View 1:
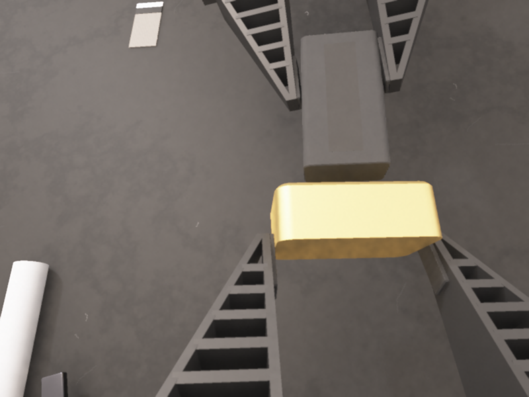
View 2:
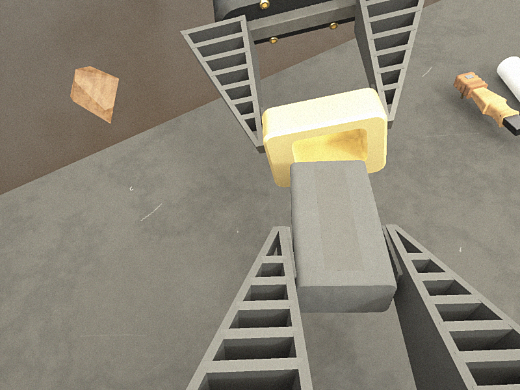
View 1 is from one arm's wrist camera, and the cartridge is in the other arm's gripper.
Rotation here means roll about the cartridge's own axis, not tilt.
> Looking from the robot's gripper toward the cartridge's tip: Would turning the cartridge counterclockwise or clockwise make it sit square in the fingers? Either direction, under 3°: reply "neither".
clockwise
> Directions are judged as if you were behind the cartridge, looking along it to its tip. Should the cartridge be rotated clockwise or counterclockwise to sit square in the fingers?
clockwise
